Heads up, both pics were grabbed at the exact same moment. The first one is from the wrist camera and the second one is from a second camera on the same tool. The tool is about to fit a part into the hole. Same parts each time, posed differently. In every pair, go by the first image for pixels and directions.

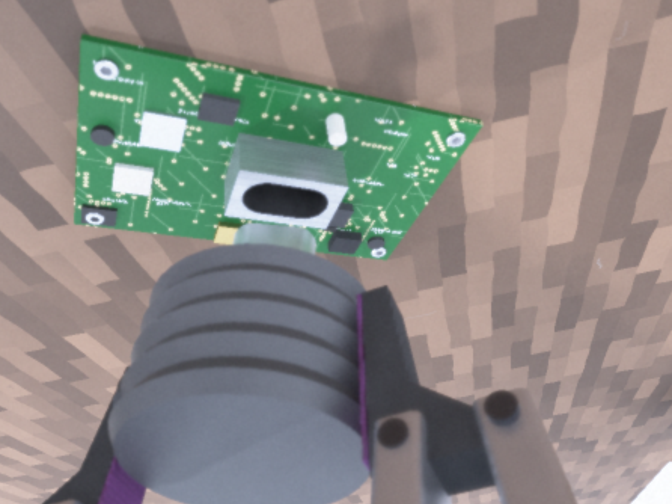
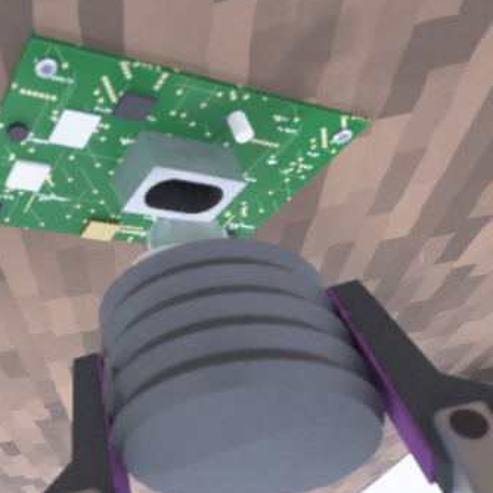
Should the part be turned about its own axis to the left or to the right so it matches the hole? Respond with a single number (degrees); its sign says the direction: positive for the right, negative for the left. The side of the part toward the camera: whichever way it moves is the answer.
13.5
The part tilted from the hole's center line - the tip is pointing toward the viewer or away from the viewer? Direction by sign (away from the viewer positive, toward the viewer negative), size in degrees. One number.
11.3
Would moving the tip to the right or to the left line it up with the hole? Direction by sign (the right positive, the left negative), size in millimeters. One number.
3.1
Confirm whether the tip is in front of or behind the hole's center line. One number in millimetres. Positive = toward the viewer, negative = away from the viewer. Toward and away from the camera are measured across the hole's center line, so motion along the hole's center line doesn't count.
0.7
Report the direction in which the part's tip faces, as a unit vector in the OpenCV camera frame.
[0.01, -0.66, 0.75]

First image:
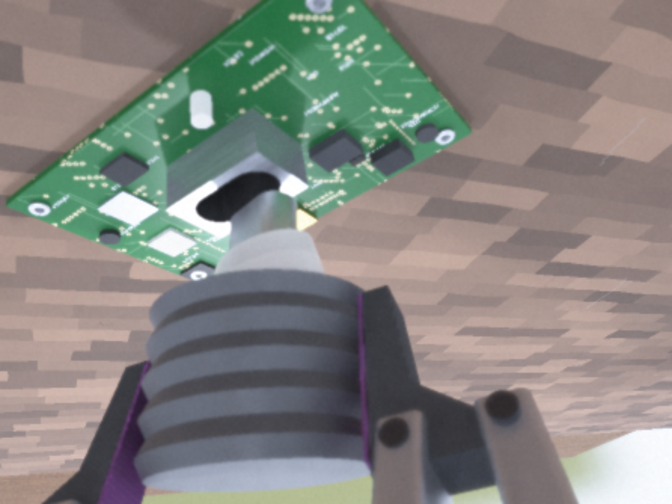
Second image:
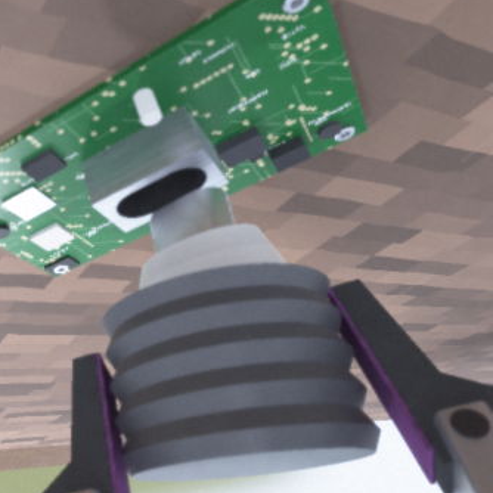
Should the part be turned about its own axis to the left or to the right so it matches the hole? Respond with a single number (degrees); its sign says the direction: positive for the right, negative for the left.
14.8
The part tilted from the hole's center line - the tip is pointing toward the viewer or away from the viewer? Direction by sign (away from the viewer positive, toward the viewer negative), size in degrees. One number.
-4.3
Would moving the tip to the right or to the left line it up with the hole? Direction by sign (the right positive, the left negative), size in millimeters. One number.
-5.3
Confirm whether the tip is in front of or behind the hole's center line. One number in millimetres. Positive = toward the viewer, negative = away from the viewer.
-0.5
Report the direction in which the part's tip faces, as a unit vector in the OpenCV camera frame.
[-0.06, -0.87, 0.49]
